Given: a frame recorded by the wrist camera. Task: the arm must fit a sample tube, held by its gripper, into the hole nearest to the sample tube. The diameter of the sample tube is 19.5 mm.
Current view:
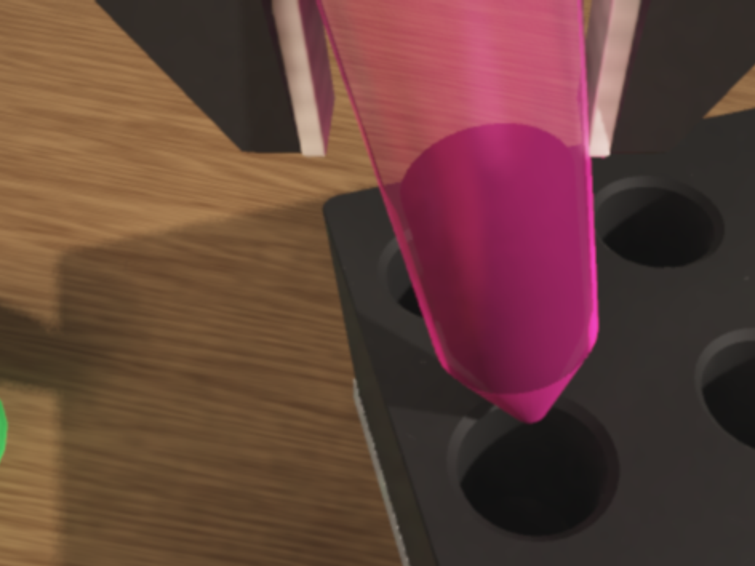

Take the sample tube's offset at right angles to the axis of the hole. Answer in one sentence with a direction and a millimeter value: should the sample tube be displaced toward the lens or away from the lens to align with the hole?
It should be displaced 6.3 mm toward the lens.
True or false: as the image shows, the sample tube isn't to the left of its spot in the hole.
False
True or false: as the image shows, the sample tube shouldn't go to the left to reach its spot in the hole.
True
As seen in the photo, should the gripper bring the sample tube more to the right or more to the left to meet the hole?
It should bring it more to the right.
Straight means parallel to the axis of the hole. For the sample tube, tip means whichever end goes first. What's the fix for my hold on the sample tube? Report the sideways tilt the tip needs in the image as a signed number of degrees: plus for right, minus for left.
-11°
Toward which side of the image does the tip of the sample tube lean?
Right
